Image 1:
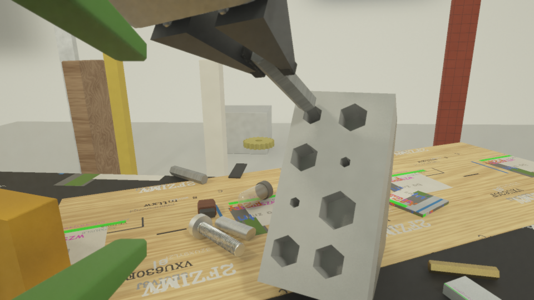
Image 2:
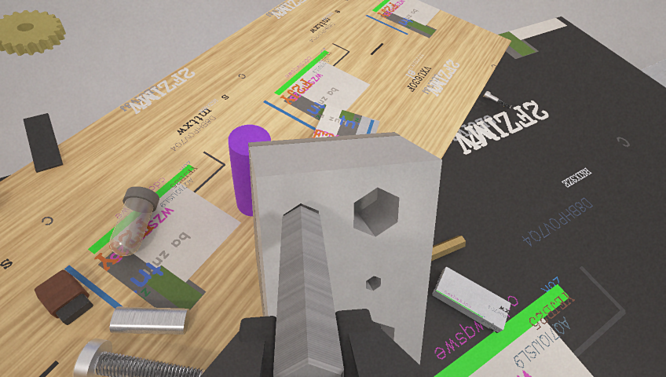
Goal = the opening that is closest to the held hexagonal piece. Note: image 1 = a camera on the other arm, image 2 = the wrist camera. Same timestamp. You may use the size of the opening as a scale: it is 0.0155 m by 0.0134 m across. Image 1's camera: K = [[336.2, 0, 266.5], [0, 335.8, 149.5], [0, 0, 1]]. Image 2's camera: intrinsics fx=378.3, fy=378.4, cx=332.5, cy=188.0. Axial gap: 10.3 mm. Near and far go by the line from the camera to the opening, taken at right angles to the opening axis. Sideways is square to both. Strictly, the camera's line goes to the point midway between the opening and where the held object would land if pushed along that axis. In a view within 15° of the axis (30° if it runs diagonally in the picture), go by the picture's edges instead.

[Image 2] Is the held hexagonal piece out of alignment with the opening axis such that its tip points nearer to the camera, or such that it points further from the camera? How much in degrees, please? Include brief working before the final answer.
Tip at (301, 224)
50 mm back along its center line: (306, 326)
If it were straight, that would be at (341, 323)
The difference has a component of 9.8 px nearer to the camera
At about 3.38 px/mm, that's 9.8 / 3.38 = 2.9 mm
Its tail end leans asin(2.9 / 50) = 3° that way, so its tip points further from the camera
Answer: 3° further
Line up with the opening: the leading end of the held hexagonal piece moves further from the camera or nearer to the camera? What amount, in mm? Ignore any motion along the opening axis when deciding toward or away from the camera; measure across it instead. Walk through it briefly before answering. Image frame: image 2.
Image 2: tip at (301, 224), opening at (301, 222)
Image 1: tip at (307, 103), opening at (312, 114)
Let g be the gap along the axis, d the offset away from image 2's camera, and s the offset to the right in image 2
s ≈ -0.2 mm
In image 2 it looks 0.8 mm out along the axis: 0.48 g + 0.88 d = 0.8
In image 1 it looks 8.7 mm out along the axis: 0.47 g - 0.82 d - 0.33 s = 8.7
Solving: g = 10.2 mm, d = -4.7 mm
Answer: 4.7 mm further
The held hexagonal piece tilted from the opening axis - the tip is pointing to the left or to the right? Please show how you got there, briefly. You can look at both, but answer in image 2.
Tip at (301, 224)
50 mm back along its center line: (306, 326)
If it were straight, that would be at (341, 323)
The difference has a component of 33.5 px to the left
At about 4.49 px/mm, that's 33.5 / 4.49 = 7.5 mm
Its tail end leans asin(7.5 / 50) = 9° that way, so its tip points to the right
Answer: right
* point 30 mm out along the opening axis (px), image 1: (301, 96)
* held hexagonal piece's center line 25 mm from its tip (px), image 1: (292, 87)
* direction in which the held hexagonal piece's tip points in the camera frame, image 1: [0.50, 0.33, 0.80]
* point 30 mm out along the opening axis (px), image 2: (319, 265)
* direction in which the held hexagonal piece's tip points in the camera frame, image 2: [-0.10, -0.37, 0.93]
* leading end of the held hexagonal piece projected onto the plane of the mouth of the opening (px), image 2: (296, 211)
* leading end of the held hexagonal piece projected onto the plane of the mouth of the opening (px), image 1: (311, 109)
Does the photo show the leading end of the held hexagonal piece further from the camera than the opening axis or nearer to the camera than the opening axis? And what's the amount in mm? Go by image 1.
4.5 mm further
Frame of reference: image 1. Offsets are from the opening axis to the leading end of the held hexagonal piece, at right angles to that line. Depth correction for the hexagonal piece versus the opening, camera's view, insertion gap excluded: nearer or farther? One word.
nearer
